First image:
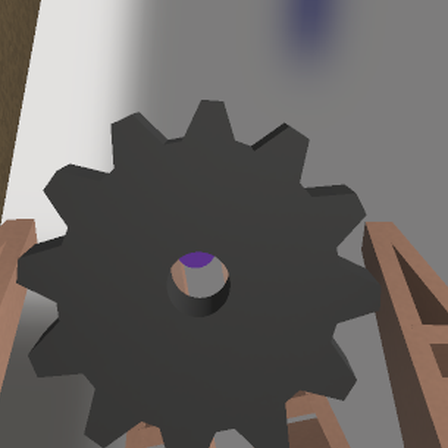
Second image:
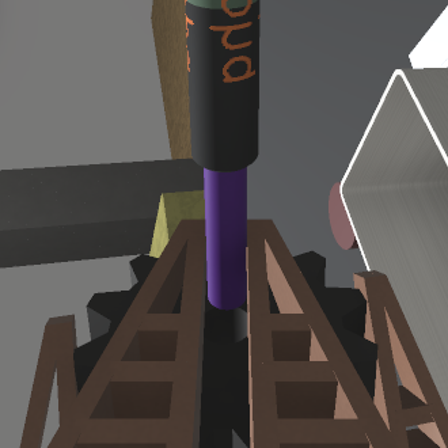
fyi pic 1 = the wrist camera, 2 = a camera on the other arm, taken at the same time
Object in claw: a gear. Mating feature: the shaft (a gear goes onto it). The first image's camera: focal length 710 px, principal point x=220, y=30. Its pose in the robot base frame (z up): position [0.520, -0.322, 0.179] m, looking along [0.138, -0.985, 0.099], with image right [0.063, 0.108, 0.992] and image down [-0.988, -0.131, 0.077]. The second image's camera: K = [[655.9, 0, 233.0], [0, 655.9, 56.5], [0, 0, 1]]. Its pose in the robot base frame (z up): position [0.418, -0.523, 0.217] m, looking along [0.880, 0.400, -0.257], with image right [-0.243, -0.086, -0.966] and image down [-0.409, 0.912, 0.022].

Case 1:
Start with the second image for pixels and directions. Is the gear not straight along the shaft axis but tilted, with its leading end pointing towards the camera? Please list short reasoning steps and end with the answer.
Leading end at x=225, y=324
10 mm back along its center line: x=227, y=368
If it were straight, that would be at x=226, y=365
The difference has a component of 2.8 px towards the camera
At about 4.75 px/mm, that's 2.8 / 4.75 = 0.6 mm
Its rear end leans asin(0.6 / 10) = 3° that way, so its leading end points away from the camera
Answer: no
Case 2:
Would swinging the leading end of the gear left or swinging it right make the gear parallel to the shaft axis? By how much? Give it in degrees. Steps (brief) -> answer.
Leading end at x=225, y=324
10 mm back along its center line: x=227, y=368
If it were straight, that would be at x=226, y=365
The difference has a component of 1.0 px right
At about 5.59 px/mm, that's 1.0 / 5.59 = 0.2 mm
Its rear end leans asin(0.2 / 10) = 1° that way, so its leading end points left
Answer: right, 1 deg
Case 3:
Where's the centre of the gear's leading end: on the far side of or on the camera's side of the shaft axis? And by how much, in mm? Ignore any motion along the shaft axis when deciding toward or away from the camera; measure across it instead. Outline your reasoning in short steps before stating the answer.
Leading end at x=225, y=324, shaft at x=227, y=294
Gap along the axis ≈ 4.1 mm
Pushed straight on, it lands at x=225, y=306
Its miss has a component of 11.7 px towards the camera
Scale that way ≈ 4.41 px/mm
Offset = 11.7 / 4.41 = 2.7 mm
Answer: camera's side, 2.7 mm
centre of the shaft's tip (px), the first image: x=195, y=246
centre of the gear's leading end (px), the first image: x=200, y=267
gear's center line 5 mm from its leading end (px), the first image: x=199, y=276
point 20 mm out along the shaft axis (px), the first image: x=192, y=271
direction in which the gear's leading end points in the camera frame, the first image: [0.00, 0.08, 1.00]
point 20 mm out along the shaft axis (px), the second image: x=228, y=375
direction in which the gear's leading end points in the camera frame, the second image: [-0.03, -0.93, -0.37]
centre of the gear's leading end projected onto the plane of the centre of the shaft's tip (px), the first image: x=200, y=262
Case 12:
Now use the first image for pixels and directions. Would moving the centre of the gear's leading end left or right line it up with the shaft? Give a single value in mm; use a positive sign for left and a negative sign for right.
0.8
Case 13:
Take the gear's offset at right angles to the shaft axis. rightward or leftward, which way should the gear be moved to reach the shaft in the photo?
leftward
